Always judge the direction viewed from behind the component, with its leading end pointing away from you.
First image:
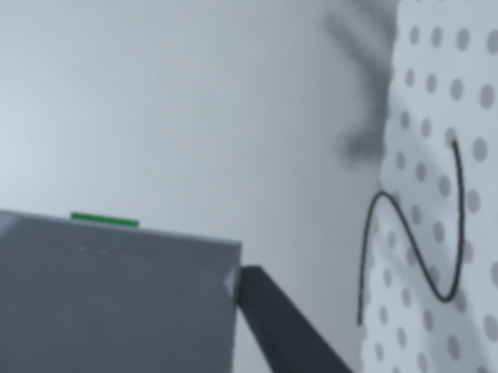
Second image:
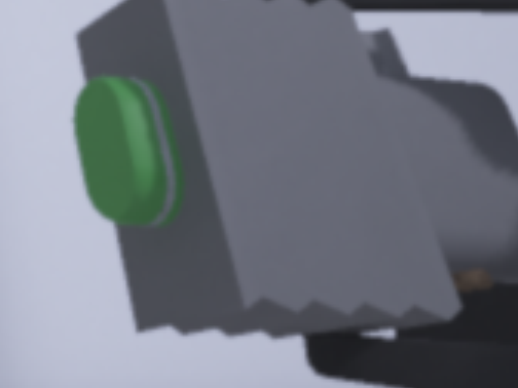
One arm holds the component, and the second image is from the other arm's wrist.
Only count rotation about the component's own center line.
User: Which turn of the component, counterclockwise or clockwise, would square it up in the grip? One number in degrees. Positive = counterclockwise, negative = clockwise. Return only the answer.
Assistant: 12

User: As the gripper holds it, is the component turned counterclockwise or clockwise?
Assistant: Clockwise
